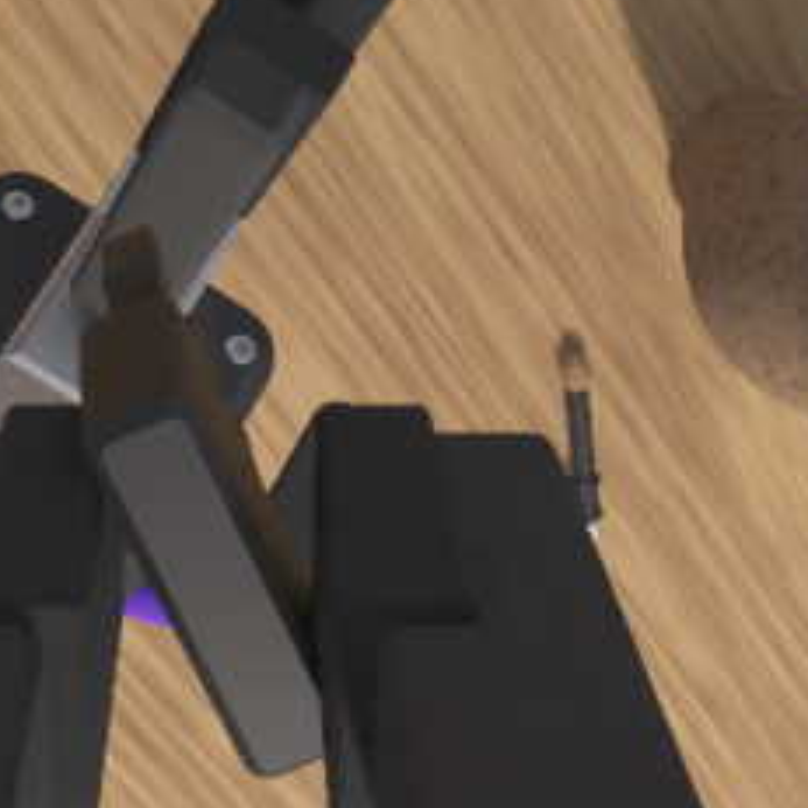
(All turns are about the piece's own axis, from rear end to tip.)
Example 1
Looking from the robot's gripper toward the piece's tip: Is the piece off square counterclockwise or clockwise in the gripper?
counterclockwise
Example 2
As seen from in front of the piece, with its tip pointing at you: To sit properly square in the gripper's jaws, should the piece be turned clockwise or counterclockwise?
counterclockwise
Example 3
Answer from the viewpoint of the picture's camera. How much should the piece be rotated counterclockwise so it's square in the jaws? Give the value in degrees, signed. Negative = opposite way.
-23.4
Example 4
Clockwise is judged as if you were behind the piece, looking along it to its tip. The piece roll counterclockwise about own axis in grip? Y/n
yes
